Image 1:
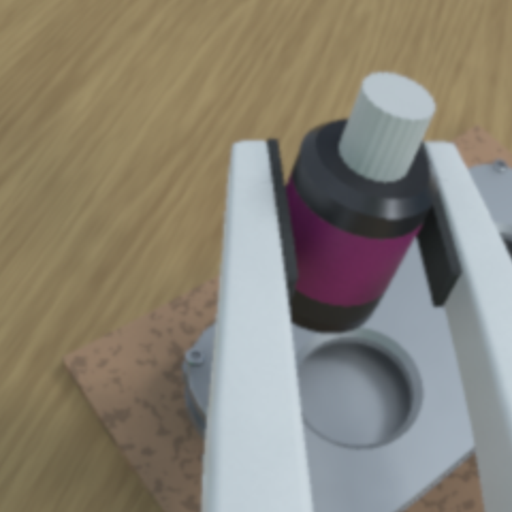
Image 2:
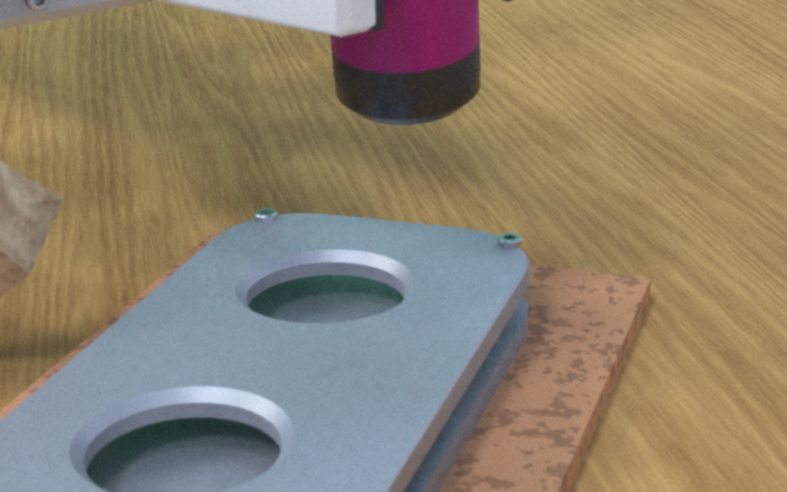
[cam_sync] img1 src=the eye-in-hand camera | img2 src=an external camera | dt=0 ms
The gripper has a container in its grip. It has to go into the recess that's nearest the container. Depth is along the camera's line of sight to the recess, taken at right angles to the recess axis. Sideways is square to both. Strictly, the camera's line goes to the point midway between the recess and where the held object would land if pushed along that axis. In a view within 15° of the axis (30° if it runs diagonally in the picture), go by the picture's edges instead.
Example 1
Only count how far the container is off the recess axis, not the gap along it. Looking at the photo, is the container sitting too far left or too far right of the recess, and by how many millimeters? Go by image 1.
Too far left, 15 mm

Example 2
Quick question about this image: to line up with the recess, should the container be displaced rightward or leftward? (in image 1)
It should be displaced rightward.

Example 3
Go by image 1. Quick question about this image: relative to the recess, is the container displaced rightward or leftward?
It's displaced leftward.

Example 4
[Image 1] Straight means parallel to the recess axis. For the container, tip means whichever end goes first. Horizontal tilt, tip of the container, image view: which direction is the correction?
Right

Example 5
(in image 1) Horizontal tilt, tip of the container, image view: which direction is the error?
Left

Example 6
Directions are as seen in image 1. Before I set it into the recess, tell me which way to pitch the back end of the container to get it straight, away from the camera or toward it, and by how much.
Toward the camera by 10°
